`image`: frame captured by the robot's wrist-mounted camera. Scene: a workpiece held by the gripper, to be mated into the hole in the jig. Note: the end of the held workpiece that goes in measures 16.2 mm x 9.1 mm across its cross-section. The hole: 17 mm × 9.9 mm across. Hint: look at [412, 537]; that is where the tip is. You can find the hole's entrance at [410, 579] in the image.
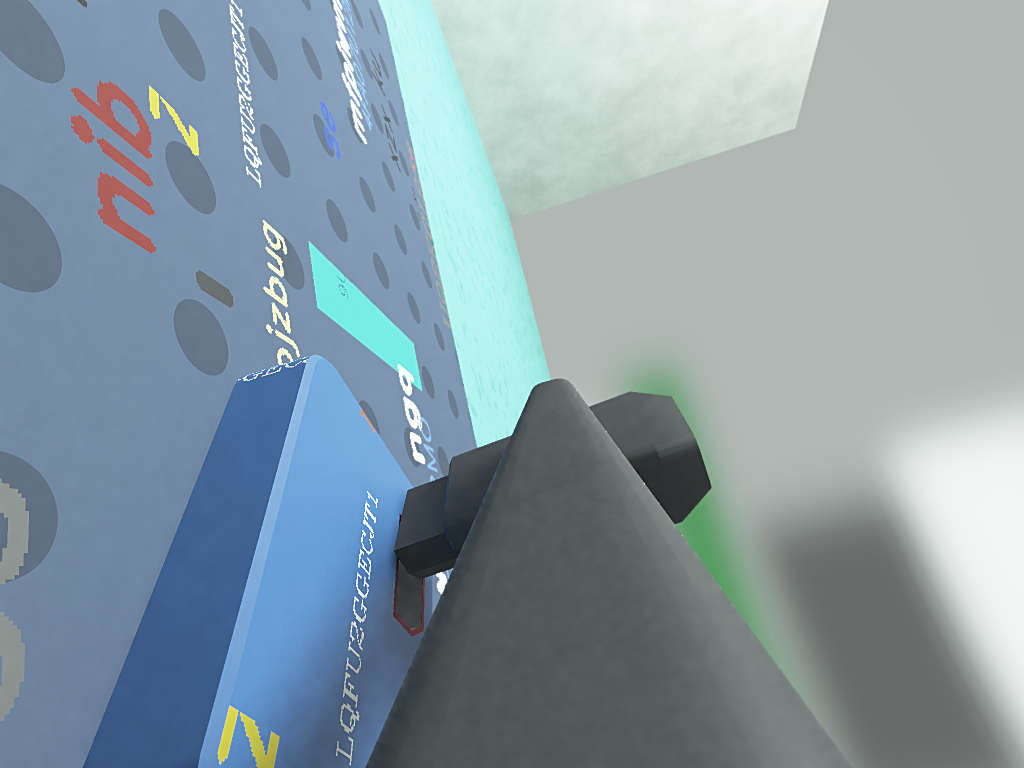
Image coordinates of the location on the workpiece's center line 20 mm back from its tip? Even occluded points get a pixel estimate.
[519, 500]
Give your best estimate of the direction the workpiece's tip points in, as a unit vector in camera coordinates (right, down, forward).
[-0.92, 0.35, 0.15]
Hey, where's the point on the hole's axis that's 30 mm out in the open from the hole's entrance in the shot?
[585, 535]
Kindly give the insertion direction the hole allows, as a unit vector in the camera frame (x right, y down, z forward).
[-0.95, 0.27, 0.13]
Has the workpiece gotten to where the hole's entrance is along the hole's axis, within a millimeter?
yes
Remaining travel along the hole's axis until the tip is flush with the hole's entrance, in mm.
0.6 mm
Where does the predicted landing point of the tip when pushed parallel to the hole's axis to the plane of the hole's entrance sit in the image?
[408, 538]
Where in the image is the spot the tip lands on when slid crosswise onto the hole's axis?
[414, 578]
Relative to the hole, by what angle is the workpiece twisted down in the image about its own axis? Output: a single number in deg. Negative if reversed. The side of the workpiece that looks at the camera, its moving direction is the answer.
-15
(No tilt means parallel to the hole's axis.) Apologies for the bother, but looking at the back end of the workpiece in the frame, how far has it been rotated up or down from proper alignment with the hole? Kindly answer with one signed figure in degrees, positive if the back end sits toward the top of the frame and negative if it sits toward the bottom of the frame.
+4°
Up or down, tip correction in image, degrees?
Up 4°
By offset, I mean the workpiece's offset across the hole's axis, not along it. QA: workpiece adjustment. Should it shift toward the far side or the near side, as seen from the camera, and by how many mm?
Near side, 2.7 mm
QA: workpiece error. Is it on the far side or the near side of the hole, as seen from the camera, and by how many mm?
Far side, 2.7 mm
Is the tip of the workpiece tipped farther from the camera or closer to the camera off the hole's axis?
farther
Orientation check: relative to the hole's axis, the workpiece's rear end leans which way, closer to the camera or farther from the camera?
closer
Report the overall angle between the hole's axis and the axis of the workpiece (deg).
5
